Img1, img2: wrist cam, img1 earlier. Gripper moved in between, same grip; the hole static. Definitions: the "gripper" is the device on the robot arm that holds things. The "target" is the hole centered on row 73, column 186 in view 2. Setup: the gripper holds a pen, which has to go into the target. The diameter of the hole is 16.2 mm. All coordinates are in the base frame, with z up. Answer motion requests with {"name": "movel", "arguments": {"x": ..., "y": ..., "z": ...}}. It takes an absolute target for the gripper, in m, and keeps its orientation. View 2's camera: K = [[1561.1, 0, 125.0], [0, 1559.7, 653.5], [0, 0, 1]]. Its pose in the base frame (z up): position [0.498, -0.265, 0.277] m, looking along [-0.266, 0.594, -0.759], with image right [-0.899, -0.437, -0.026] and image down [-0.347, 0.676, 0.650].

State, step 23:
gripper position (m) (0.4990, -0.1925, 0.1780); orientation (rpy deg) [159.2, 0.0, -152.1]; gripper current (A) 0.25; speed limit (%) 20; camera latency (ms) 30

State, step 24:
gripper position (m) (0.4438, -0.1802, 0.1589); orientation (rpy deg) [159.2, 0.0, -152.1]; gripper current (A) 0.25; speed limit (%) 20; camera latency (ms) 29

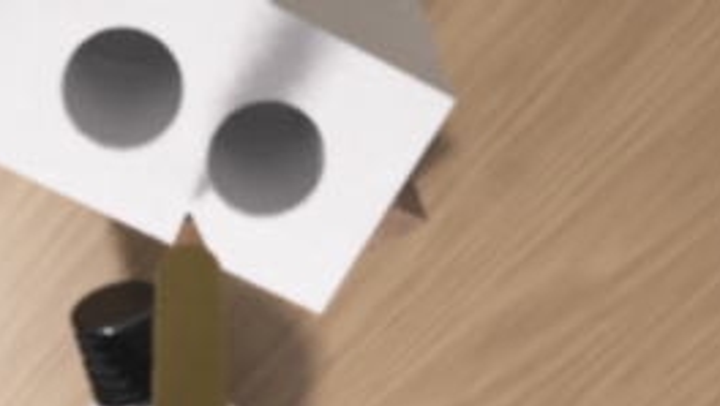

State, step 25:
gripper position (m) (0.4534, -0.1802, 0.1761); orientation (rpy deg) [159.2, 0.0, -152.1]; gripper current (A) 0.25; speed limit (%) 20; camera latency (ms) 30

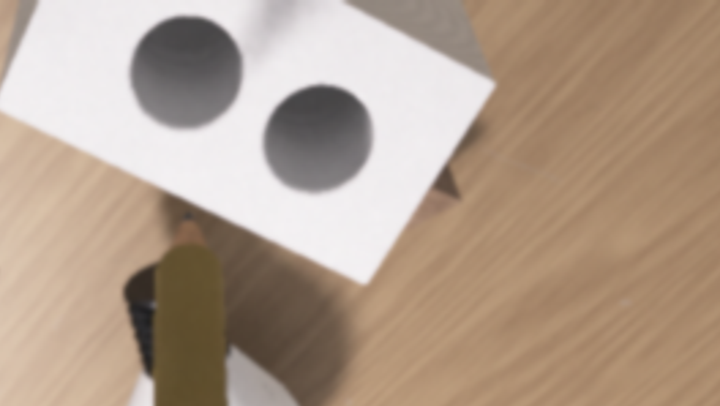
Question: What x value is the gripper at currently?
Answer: 0.4534
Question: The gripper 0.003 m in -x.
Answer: {"name": "movel", "arguments": {"x": 0.4504, "y": -0.1802, "z": 0.1761}}
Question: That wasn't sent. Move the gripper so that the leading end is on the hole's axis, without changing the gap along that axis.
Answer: {"name": "movel", "arguments": {"x": 0.4592, "y": -0.1911, "z": 0.1761}}
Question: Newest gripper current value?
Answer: 0.25 A
